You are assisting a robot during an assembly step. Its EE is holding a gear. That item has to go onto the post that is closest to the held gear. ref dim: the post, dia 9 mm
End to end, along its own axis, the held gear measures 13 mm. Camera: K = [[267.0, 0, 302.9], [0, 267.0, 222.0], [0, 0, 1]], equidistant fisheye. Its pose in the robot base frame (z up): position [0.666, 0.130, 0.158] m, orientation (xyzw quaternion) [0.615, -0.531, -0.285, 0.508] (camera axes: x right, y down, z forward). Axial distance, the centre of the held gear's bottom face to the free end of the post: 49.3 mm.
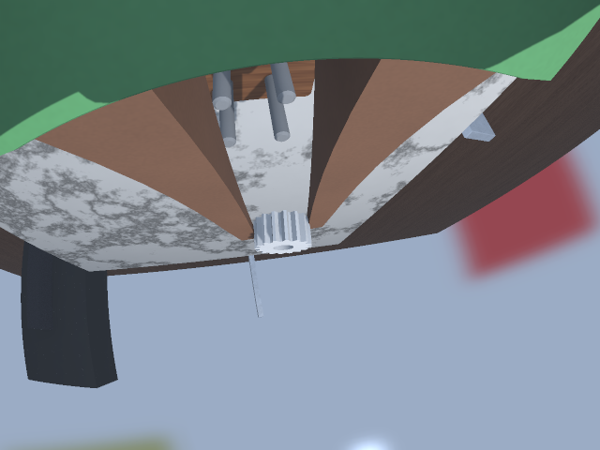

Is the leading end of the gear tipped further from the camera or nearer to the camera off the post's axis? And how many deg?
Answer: 0 deg
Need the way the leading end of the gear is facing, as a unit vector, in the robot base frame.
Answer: [0.03, -0.10, -0.99]
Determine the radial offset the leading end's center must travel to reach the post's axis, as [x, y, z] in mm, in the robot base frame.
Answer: [-1.2, -8.7, 0.0]
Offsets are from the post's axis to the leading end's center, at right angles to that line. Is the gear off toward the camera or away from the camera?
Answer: toward the camera
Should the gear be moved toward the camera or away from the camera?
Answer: away from the camera
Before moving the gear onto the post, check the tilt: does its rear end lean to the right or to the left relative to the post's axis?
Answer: Left
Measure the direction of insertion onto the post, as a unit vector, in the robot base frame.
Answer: [0.00, 0.00, -1.00]
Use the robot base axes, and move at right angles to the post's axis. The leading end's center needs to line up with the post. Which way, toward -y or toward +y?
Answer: -y
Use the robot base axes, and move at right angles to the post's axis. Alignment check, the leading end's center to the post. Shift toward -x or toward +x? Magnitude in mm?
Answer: 1 mm -x
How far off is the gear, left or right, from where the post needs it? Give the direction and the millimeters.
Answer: 8 mm left
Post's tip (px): (282, 138)
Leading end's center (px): (281, 220)
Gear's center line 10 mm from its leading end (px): (282, 241)
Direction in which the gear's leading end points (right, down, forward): [-0.09, -0.94, 0.32]
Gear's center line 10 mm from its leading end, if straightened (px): (285, 241)
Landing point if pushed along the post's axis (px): (267, 137)
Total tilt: 6 deg
